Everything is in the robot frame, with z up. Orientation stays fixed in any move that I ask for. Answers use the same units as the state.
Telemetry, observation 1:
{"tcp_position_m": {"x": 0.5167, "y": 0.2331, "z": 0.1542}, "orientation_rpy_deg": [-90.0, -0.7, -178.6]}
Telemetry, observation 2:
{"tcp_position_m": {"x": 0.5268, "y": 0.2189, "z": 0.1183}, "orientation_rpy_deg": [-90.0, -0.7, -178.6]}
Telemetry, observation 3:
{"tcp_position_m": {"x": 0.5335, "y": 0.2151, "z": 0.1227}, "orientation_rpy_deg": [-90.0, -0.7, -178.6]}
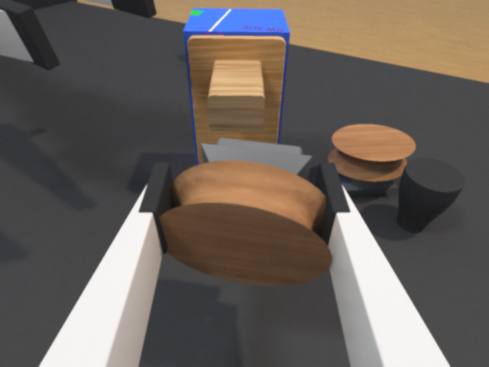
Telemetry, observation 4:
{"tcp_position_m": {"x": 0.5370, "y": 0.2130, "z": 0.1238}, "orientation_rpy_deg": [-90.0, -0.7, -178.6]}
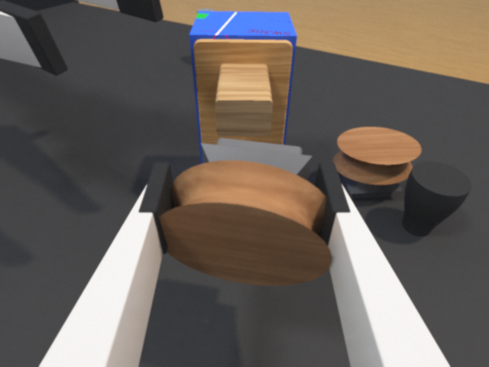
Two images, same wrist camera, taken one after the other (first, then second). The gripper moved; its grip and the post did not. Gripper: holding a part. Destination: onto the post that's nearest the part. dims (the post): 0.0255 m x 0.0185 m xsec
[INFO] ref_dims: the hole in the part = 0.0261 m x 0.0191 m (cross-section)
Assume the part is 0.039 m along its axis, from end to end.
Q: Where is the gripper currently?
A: {"x": 0.5370, "y": 0.2130, "z": 0.1238}
